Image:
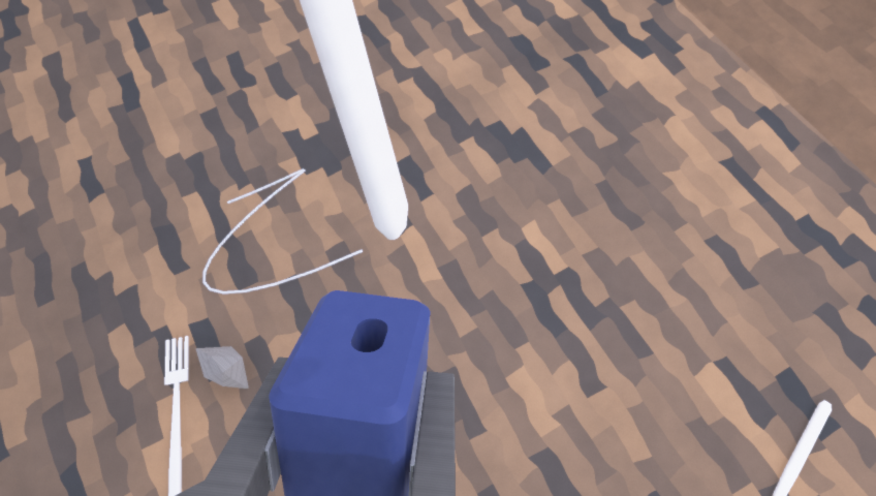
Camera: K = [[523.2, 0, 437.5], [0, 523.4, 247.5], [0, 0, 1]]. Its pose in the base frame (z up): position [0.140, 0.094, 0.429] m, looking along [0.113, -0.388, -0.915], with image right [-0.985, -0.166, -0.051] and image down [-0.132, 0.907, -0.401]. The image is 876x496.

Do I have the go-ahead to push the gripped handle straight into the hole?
No. Tilt the gripped handle's back end 14 deg to the right and 8 deg further from the camera, pivoting on its leading end. Twist it 18 deg anticlockwise, as seen from its back end. Move the gripped handle 5.7 mm to the left and 4.1 mm further from the camera. Then slide it straight in.
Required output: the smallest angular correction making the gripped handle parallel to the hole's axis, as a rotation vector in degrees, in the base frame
[11, -10, -7]
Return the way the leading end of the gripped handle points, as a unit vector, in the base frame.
[-0.21, 0.40, -0.89]
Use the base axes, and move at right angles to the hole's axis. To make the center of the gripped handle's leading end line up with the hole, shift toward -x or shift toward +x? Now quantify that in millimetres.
+x, 6.5 mm
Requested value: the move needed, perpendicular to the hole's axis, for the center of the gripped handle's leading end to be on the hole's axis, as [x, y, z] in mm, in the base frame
[6.5, -2.0, -1.5]
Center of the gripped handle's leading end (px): (396, 231)
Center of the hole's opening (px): (369, 334)
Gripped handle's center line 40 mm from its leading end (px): (334, 25)
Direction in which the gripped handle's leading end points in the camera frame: [0.18, 0.75, 0.64]
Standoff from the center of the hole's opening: 30.1 mm
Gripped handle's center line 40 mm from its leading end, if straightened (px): (400, 11)
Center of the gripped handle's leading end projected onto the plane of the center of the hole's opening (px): (394, 346)
